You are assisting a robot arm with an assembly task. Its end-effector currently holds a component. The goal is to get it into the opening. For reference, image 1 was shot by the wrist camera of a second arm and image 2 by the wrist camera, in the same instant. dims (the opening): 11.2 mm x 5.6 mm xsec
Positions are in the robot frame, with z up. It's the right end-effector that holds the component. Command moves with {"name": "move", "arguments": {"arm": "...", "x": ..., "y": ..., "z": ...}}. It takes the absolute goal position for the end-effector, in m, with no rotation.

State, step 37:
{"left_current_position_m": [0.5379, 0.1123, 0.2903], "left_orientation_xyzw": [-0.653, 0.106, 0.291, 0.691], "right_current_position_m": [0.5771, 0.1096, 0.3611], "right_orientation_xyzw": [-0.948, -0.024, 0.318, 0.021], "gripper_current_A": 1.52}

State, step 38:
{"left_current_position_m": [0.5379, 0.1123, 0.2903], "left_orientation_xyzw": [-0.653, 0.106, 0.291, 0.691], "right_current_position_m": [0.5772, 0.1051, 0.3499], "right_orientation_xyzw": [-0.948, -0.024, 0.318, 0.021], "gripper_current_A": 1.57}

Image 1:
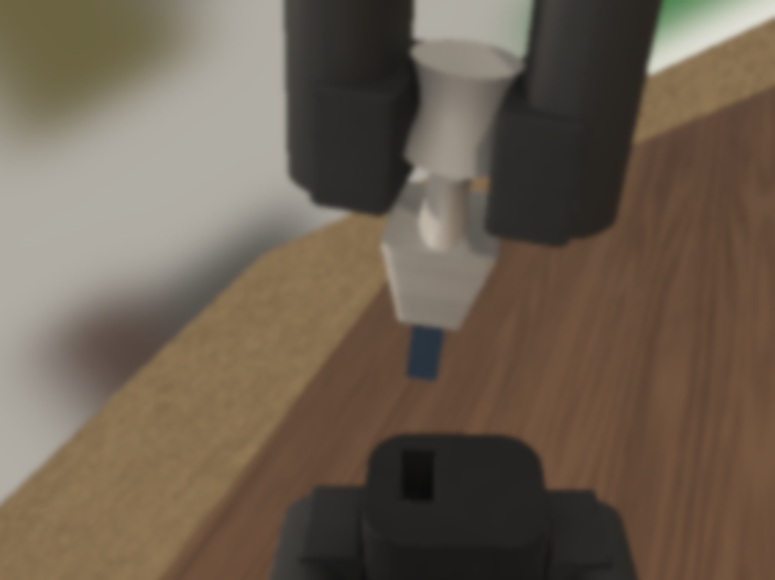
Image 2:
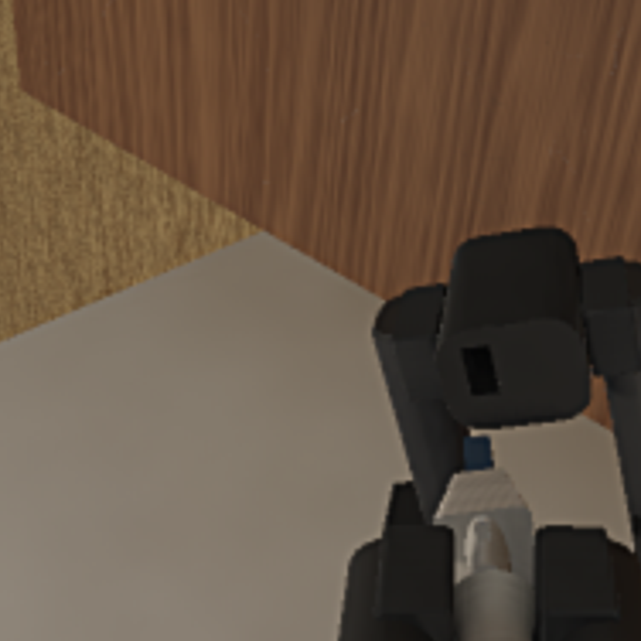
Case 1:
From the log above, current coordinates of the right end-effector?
[0.5772, 0.1051, 0.3499]

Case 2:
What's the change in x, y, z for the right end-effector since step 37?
[0.0001, -0.0045, -0.0112]

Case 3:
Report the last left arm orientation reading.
[-0.653, 0.106, 0.291, 0.691]

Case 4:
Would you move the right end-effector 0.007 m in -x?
{"name": "move", "arguments": {"arm": "right", "x": 0.5702, "y": 0.1051, "z": 0.3499}}
